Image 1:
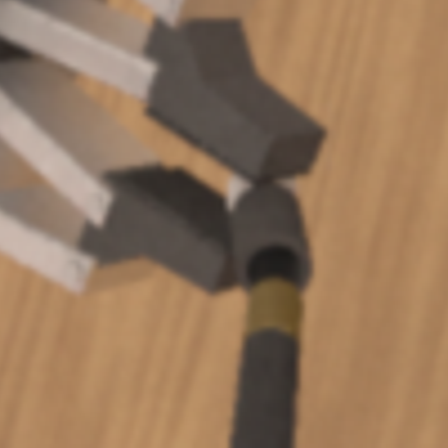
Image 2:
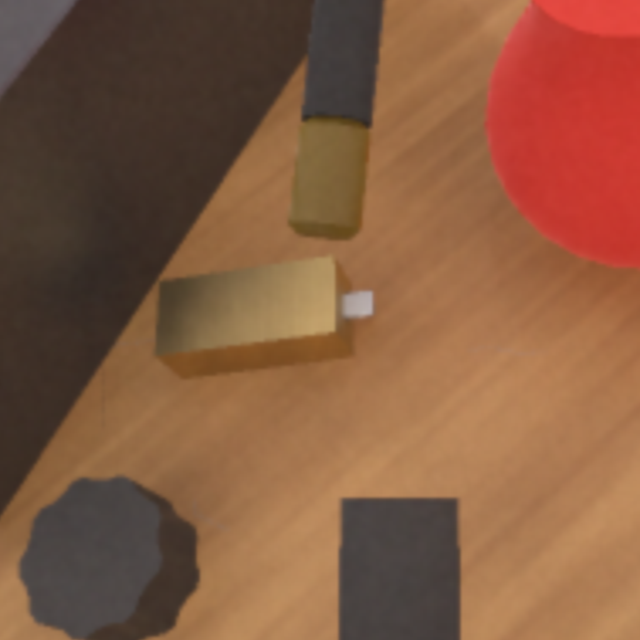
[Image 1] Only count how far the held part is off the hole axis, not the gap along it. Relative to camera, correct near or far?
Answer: Far
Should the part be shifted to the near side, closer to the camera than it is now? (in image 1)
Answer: No
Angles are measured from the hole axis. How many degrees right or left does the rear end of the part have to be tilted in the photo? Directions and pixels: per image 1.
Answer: 8° right.
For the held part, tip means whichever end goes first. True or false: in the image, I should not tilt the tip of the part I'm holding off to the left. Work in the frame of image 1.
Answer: False
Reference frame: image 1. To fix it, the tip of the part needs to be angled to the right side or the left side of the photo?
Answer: It needs to be angled to the left side.
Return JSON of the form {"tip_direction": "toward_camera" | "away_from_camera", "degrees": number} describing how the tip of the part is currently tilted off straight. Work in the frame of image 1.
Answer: {"tip_direction": "toward_camera", "degrees": 2}
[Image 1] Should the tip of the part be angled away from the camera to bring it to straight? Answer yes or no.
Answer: yes
